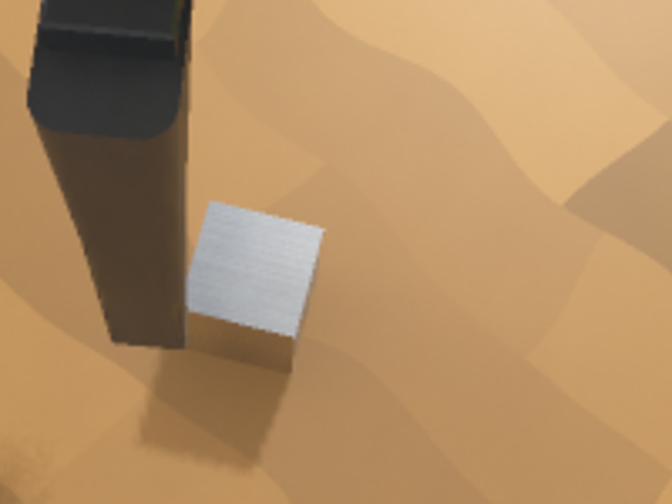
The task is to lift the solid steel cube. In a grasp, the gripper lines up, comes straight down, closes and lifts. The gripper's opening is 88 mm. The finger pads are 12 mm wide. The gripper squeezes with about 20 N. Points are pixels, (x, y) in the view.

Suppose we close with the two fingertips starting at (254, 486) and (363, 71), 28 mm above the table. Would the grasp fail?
Yes.
